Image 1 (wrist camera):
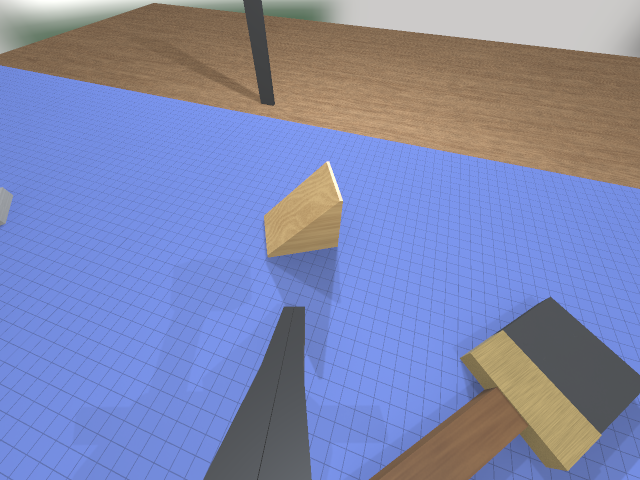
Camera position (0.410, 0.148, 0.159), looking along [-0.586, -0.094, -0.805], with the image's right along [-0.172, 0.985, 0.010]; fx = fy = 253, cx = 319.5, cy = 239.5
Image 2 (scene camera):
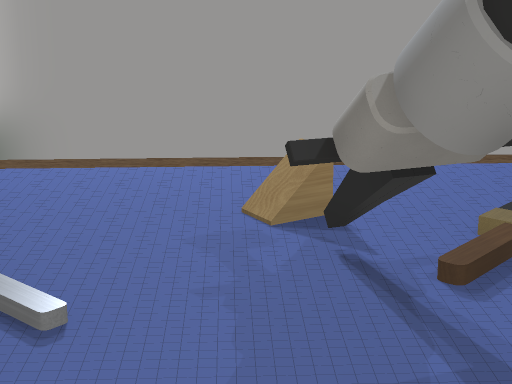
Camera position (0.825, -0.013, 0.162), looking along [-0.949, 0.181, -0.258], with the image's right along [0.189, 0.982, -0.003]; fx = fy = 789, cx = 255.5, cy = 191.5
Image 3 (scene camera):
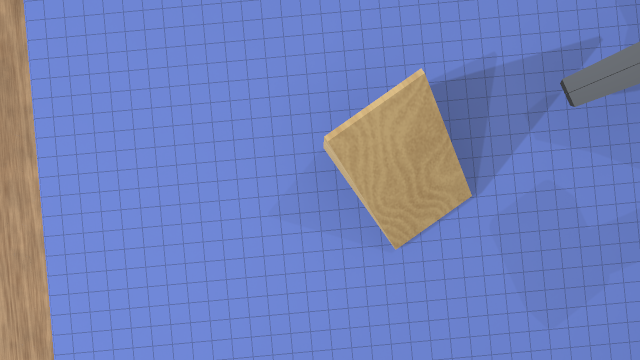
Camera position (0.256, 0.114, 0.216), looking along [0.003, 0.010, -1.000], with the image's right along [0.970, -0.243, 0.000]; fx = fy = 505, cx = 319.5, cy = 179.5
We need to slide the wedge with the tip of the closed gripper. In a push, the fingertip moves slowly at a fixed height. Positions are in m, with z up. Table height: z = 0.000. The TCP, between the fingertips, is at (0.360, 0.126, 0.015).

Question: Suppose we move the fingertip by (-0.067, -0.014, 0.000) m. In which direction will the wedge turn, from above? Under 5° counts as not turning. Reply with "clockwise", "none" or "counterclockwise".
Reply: clockwise

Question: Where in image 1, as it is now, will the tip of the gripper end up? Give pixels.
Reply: (297, 223)

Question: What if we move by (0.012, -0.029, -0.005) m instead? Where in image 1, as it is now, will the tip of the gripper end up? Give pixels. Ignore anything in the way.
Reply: (241, 327)

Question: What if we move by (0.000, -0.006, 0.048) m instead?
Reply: (274, 270)
